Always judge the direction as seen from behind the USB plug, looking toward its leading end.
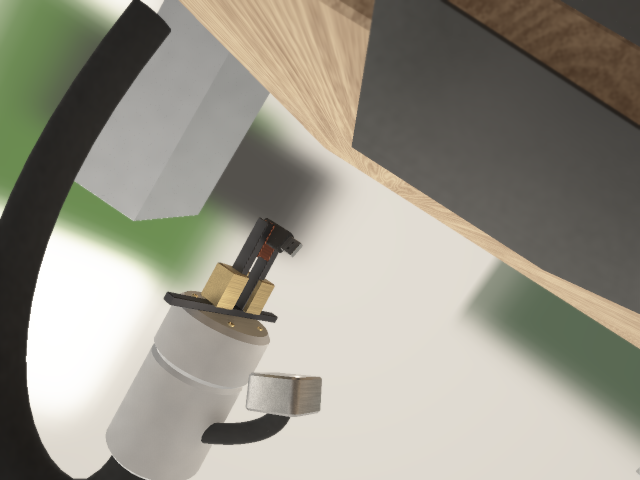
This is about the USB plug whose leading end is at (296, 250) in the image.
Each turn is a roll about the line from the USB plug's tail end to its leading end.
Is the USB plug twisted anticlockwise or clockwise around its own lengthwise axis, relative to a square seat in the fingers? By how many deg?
Anticlockwise, 17°
